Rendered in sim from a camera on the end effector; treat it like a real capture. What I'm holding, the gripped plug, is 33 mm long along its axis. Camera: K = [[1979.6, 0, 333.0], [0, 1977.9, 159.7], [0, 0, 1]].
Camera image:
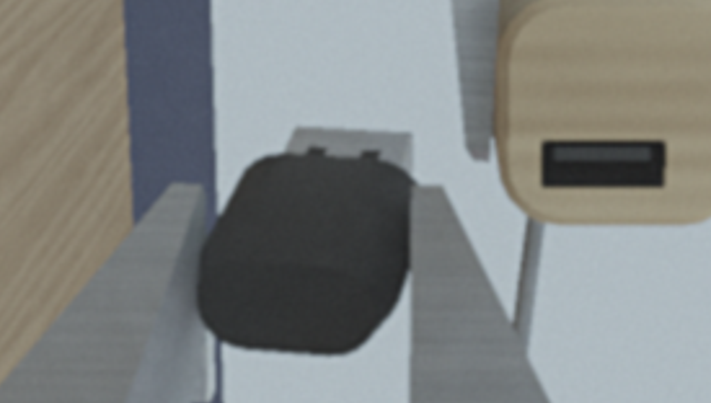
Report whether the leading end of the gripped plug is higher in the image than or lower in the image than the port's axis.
higher

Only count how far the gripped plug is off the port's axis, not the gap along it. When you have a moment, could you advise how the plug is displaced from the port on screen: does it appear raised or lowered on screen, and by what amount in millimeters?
Raised, 1.8 mm

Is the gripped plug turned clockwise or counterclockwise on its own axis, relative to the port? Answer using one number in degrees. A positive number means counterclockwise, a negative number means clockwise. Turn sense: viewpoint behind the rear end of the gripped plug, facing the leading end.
-1

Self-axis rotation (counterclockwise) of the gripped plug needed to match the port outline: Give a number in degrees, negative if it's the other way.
1

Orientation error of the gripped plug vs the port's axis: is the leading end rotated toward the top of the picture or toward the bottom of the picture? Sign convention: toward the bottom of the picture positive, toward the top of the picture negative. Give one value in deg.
-13

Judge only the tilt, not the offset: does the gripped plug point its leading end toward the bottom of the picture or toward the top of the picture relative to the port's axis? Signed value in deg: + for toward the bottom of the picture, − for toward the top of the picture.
-13

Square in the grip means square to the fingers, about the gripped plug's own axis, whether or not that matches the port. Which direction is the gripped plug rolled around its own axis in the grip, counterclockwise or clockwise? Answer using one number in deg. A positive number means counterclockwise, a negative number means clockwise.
0

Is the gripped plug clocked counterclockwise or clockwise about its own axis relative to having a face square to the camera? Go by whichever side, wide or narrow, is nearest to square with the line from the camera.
counterclockwise

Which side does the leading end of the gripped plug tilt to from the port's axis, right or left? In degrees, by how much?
9° right

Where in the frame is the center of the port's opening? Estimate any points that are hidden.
(603, 164)

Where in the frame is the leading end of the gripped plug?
(354, 148)

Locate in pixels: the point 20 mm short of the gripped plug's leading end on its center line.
(314, 241)

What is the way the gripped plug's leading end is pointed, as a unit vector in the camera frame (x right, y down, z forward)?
[0.19, -0.43, 0.88]

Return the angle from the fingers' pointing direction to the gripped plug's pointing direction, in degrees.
11

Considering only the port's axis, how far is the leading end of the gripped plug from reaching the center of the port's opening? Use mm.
Hard to tell when looking along the axis: probably 0 to 13 mm. A side view would help.

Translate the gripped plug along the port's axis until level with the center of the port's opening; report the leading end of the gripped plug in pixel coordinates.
(355, 144)
